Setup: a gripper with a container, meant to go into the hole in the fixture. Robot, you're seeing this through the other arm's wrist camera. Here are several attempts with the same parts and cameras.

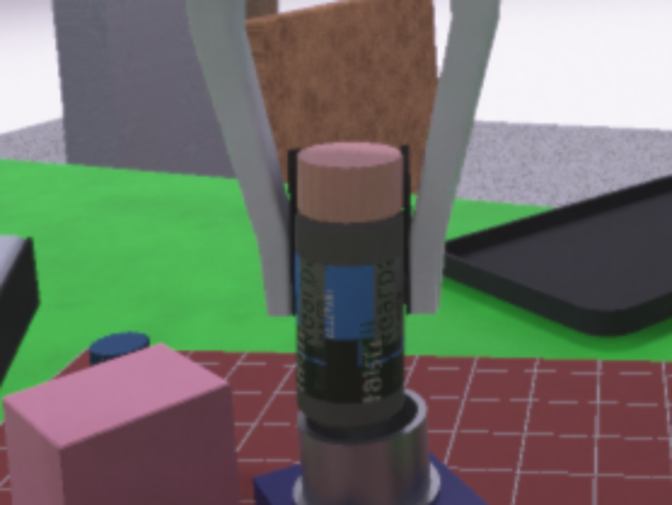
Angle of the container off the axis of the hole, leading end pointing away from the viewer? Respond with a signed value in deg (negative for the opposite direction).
0.8
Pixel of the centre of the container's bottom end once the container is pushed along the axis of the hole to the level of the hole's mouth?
(351, 411)
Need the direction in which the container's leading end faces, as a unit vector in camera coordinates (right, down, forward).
[0.00, 0.99, 0.10]
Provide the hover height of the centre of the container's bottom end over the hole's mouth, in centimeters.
0.1 cm

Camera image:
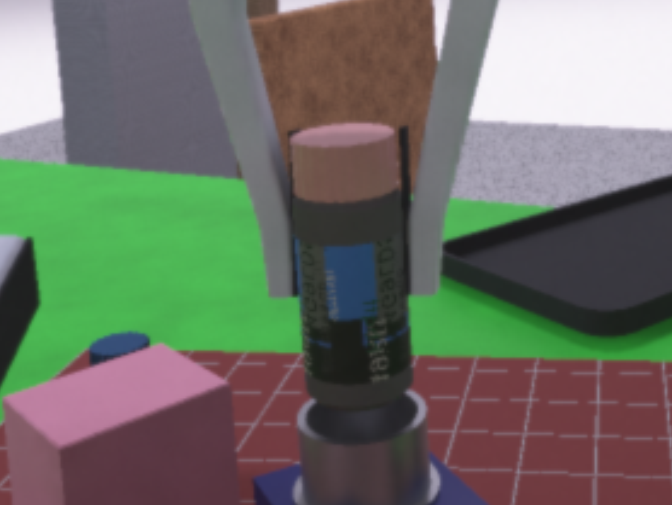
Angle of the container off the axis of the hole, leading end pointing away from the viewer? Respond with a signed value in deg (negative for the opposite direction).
0.0
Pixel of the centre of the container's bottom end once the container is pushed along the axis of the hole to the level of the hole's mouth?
(361, 412)
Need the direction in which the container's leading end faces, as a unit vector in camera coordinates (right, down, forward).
[0.06, 0.99, 0.09]
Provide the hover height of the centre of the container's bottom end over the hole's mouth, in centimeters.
0.5 cm
